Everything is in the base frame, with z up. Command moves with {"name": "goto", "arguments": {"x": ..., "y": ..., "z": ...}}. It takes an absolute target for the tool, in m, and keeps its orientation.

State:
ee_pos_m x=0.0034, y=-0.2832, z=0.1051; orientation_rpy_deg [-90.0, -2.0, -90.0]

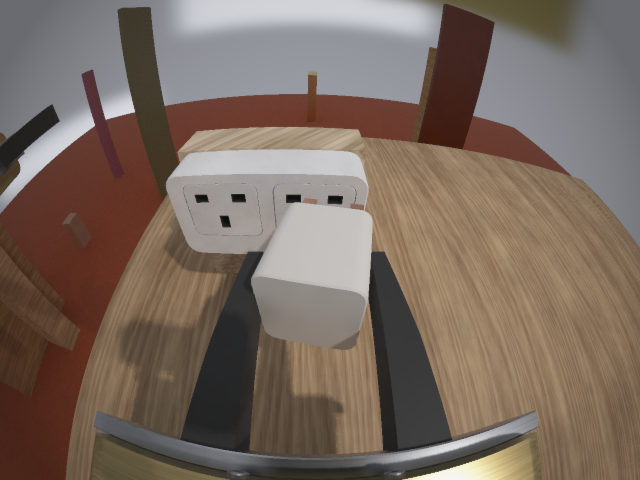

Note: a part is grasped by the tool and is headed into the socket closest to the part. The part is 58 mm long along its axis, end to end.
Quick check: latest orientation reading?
[-90.0, -2.0, -90.0]

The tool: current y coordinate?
-0.2832 m
